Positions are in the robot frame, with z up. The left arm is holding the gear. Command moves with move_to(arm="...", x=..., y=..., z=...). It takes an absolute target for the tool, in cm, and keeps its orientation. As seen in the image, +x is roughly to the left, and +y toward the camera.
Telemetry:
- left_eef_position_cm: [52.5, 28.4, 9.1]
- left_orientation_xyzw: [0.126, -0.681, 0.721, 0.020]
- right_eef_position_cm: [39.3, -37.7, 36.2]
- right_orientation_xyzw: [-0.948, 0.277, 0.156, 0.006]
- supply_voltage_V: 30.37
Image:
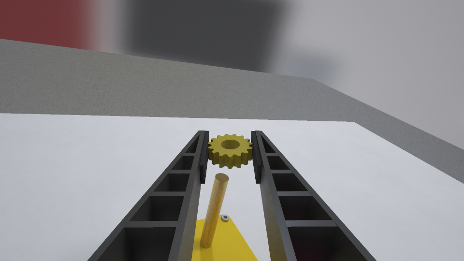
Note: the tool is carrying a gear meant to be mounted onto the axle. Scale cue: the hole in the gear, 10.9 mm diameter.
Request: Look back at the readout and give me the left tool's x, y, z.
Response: [52.5, 28.4, 9.1]

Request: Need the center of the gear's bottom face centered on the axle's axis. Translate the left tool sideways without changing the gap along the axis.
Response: move_to(arm="left", x=52.7, y=28.7, z=9.1)
